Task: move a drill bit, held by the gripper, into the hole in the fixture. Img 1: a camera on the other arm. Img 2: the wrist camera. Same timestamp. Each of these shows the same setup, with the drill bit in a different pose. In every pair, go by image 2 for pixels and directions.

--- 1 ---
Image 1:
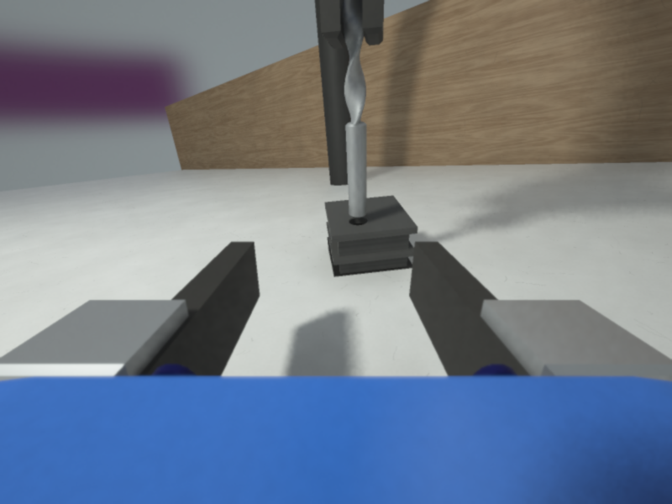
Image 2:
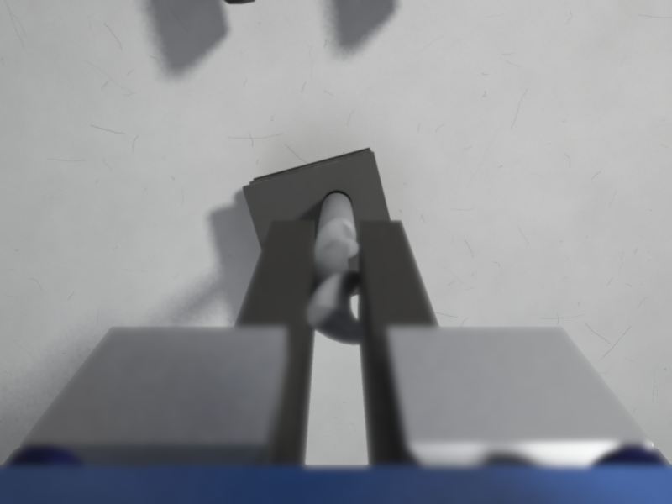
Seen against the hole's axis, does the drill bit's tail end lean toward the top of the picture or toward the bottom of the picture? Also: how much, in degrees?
0°
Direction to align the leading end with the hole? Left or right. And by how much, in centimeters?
0.00 cm
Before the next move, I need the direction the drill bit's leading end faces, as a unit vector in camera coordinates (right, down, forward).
[0.00, -0.23, 0.97]

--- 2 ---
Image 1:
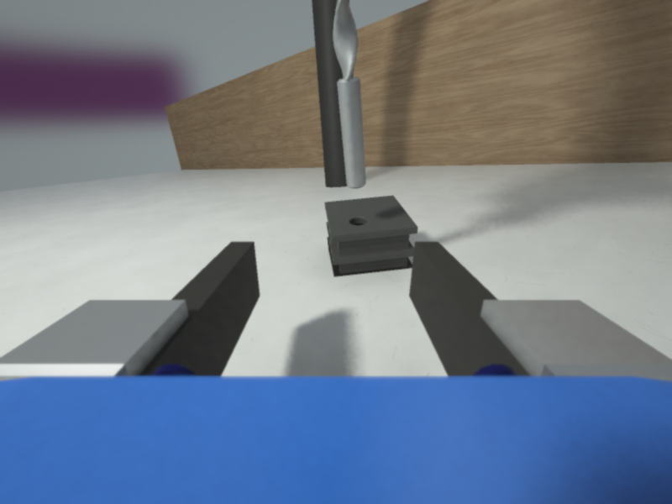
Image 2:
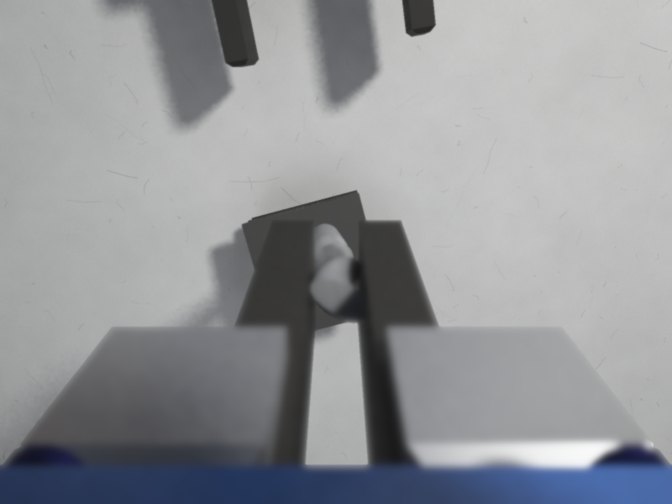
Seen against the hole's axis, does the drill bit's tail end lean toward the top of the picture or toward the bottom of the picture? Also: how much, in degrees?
2° up
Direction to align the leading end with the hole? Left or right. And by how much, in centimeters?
0.01 cm left
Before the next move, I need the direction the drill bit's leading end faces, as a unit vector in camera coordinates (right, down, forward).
[-0.05, -0.10, 0.99]

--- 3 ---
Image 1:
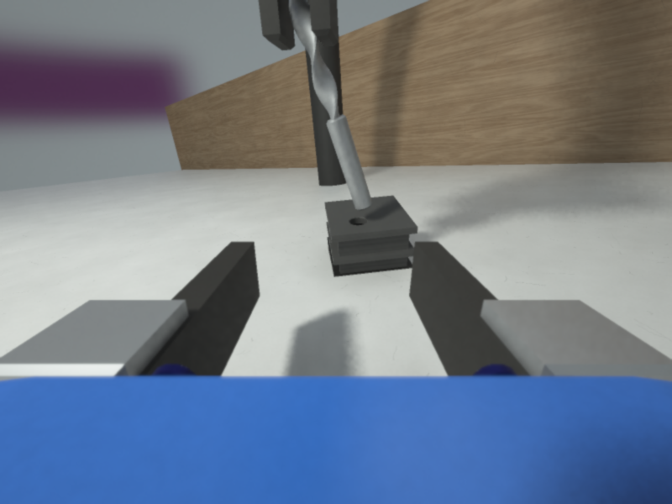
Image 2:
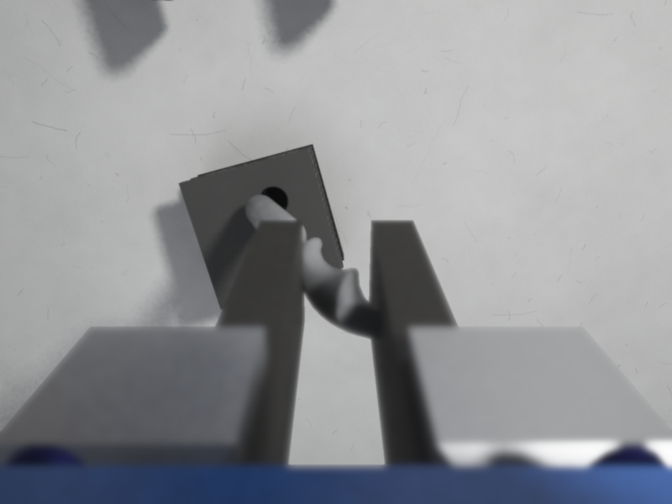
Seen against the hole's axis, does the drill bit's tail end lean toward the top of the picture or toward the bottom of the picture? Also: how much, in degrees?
0°
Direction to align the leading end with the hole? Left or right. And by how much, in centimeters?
0.34 cm right
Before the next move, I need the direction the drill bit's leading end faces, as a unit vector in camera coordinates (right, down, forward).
[-0.28, -0.22, 0.93]

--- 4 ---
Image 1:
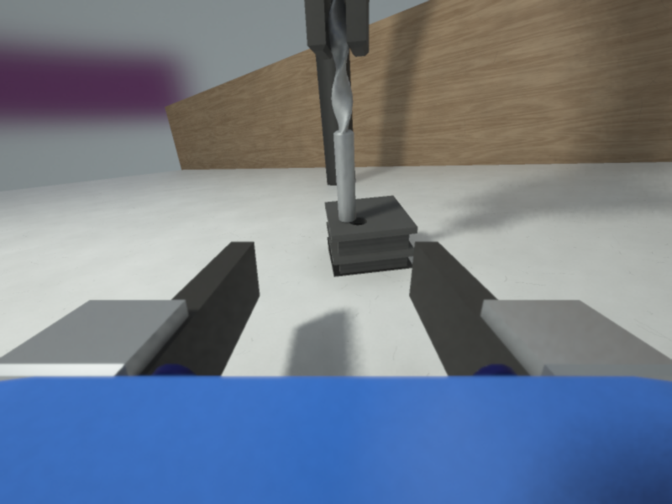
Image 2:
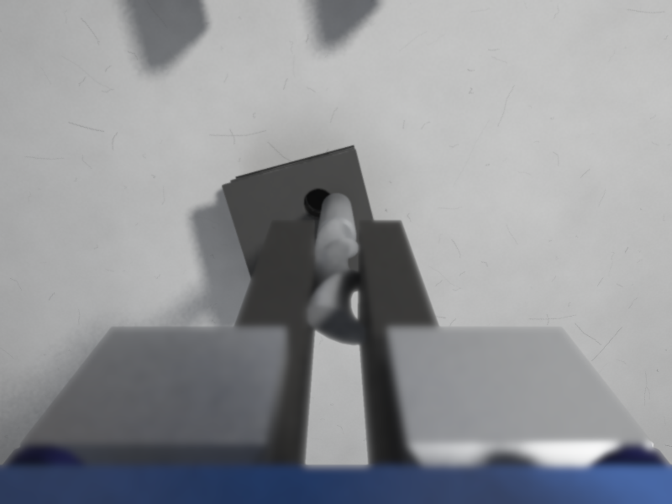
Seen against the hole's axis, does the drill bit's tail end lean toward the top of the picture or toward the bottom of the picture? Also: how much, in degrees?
0°
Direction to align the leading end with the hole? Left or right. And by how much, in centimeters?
0.61 cm left
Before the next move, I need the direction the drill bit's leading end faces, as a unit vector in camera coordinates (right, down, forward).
[0.00, -0.23, 0.97]
